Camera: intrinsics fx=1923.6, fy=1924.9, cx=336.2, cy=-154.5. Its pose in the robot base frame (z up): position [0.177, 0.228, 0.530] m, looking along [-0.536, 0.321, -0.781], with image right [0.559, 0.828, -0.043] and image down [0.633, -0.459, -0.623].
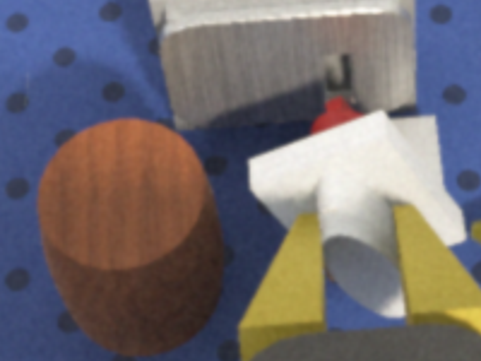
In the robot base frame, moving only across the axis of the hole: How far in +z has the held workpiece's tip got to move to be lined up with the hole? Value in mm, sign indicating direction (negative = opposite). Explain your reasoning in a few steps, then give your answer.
Move right ≈ -2.4 mm, along [0.50, 0.86, 0.00]
Move away from the camera ≈ -1.8 mm, along [0.00, 0.00, -1.00]
z: -2.4 × 0.0 + -1.8 × -1.0 = 1.8 mm
Answer: 1.8

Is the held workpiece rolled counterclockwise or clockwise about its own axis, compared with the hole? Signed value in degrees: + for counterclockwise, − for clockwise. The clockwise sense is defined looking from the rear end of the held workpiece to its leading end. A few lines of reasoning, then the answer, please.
Across its leading end, its midline runs from (343, 121) to (357, 115)
Matched to the hole, that would run from (342, 119) to (357, 117)
So it's rolled about 23° counterclockwise
Answer: 23

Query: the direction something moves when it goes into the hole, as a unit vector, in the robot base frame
[-0.86, 0.50, 0.00]

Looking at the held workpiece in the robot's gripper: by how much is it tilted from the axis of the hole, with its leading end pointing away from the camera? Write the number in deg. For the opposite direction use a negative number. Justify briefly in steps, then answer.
If it were straight, the held workpiece would be seen about 59° from end-on
It's seen about 52° from end-on
Its rear end leans 59 - 52 = 7° toward the camera, so its leading end points away from the camera
Answer: 7

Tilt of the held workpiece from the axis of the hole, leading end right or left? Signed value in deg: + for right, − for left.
-1

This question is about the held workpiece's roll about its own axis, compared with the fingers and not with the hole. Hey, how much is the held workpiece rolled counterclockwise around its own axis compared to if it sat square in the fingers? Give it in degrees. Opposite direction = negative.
23

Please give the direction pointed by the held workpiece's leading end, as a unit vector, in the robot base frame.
[-0.87, 0.48, -0.14]

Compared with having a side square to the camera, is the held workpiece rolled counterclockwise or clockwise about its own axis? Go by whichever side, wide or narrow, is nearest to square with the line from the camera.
Counterclockwise

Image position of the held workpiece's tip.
(350, 118)

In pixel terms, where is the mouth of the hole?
(338, 79)

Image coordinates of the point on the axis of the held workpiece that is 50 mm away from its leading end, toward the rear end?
(366, 260)

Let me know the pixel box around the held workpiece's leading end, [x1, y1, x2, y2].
[326, 95, 372, 140]

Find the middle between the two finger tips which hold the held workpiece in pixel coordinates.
(357, 217)

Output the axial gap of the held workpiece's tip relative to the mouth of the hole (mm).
12.7 mm

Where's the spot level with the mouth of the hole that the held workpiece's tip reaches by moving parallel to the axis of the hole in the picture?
(347, 81)

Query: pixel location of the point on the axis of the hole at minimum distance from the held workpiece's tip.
(341, 116)

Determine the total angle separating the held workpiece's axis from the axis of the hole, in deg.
8°

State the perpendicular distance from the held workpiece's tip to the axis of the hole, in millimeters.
2.9 mm
